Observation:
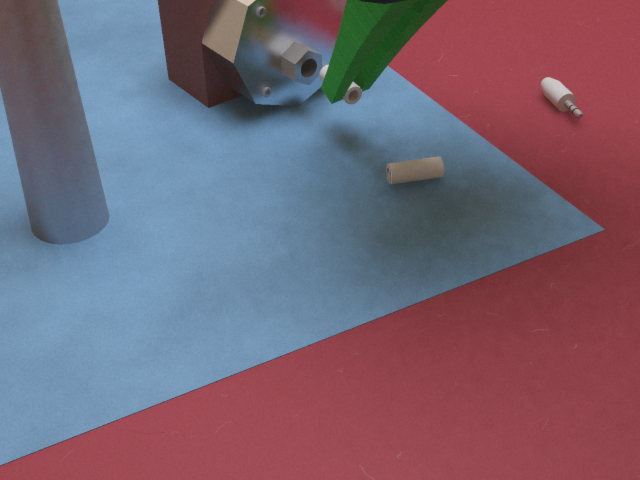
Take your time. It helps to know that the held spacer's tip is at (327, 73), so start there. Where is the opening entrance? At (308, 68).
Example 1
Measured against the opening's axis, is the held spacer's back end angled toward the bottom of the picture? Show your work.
Tip at (327, 73)
20 mm back along its center line: (348, 91)
If it were straight, that would be at (353, 88)
The difference has a component of 4.9 px toward the bottom of the picture
At about 2.16 px/mm, that's 4.9 / 2.16 = 2.3 mm
Its back end leans asin(2.3 / 20) = 7° that way, so its tip points toward the top of the picture
=> Yes
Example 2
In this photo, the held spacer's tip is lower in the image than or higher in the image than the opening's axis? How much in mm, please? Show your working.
Tip at (327, 73), opening at (308, 68)
Gap along the axis ≈ 10.4 mm
Pushed straight in, it lands at (314, 65)
Its miss has a component of 5.0 px toward the top of the picture
Scale that way ≈ 2.07 px/mm
Offset = 5.0 / 2.07 = 2.4 mm
=> 2.4 mm higher
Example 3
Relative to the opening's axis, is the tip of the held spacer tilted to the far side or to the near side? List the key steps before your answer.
Tip at (327, 73)
20 mm back along its center line: (348, 91)
If it were straight, that would be at (353, 88)
The difference has a component of 2.6 px to the near side
At about 1.48 px/mm, that's 2.6 / 1.48 = 1.8 mm
Its back end leans asin(1.8 / 20) = 5° that way, so its tip points to the far side
=> Far side
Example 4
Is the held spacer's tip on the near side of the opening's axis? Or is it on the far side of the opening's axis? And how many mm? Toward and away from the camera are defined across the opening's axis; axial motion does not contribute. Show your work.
Tip at (327, 73), opening at (308, 68)
Gap along the axis ≈ 10.4 mm
Pushed straight in, it lands at (314, 65)
Its miss has a component of 4.1 px to the far side
Scale that way ≈ 1.49 px/mm
Offset = 4.1 / 1.49 = 2.8 mm
=> 2.8 mm to the far side
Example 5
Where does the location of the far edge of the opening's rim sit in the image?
(315, 71)
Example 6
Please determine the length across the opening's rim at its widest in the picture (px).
20
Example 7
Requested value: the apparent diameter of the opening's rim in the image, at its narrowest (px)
15
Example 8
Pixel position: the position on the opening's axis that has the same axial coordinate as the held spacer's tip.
(321, 75)
